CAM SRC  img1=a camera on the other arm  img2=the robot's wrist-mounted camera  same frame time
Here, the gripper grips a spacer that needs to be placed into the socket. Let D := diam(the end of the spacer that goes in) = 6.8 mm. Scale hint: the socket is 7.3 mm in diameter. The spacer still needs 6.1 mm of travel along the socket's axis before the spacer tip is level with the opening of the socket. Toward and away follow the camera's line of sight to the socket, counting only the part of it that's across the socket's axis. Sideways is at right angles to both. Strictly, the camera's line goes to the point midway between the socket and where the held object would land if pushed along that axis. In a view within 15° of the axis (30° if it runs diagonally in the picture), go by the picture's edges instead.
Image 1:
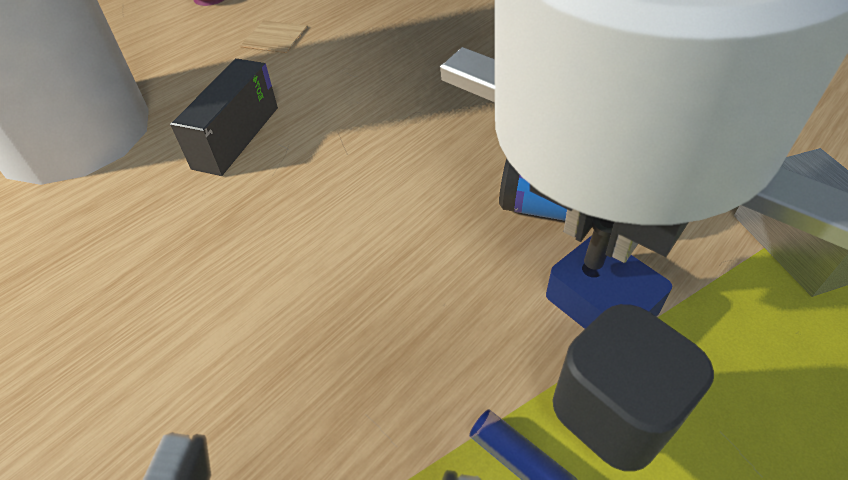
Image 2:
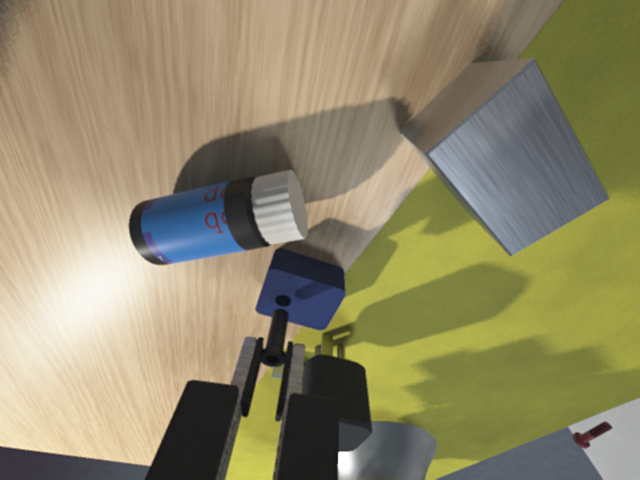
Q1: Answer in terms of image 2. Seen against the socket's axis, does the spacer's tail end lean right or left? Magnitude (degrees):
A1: Right, 1°

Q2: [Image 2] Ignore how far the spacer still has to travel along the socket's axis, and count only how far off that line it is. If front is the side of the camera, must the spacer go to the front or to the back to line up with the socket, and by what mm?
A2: To the front, 2 mm.

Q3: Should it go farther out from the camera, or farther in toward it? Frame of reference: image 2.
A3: Farther in toward the camera, 2 mm.
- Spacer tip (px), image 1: (593, 261)
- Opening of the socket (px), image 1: (592, 269)
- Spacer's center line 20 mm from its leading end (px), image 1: (607, 223)
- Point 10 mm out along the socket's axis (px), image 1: (597, 251)
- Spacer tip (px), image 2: (280, 314)
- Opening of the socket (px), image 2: (283, 300)
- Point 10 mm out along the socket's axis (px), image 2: (279, 319)
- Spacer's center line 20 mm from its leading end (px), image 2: (272, 357)
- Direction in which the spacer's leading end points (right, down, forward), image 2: [0.02, -0.54, 0.84]
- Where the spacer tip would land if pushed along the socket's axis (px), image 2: (283, 303)
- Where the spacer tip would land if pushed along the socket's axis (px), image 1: (590, 272)
